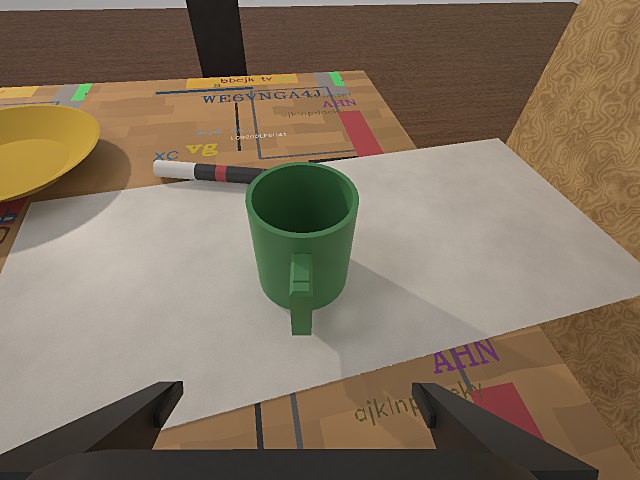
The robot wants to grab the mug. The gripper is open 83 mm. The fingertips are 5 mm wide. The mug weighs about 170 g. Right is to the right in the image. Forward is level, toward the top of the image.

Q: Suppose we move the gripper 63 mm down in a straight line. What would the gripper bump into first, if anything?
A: Nothing
